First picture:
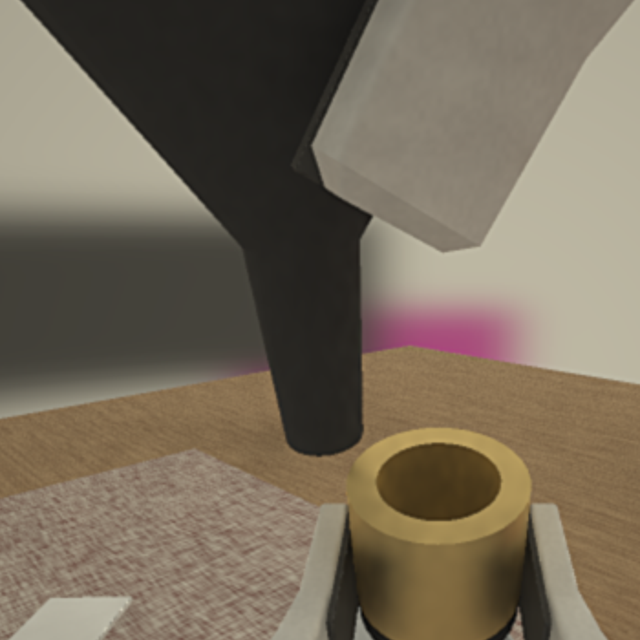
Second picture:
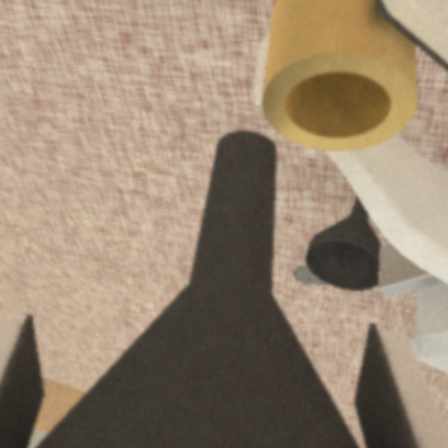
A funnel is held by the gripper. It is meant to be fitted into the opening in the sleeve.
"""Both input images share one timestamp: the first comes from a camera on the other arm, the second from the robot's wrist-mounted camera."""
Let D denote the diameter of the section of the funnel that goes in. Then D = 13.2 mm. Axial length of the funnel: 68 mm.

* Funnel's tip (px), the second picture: x=246, y=148
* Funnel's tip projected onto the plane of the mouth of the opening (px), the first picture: x=327, y=454
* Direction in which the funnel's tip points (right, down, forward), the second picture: [0.13, -0.89, 0.43]
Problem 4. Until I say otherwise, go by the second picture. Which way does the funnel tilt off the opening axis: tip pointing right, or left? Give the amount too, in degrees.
Left, 1 degree
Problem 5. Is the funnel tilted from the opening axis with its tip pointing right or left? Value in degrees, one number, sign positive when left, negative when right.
1
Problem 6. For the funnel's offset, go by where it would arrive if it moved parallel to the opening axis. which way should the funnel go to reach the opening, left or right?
right
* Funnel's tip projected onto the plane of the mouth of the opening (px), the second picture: x=249, y=132
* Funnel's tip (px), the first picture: x=324, y=433
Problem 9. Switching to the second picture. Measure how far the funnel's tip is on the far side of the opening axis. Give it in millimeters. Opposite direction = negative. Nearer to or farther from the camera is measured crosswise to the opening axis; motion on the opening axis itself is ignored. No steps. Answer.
8
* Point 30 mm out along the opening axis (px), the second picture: x=327, y=277
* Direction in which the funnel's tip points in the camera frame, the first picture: [0.00, 0.83, 0.56]
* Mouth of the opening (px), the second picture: x=337, y=107
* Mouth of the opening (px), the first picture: x=438, y=478
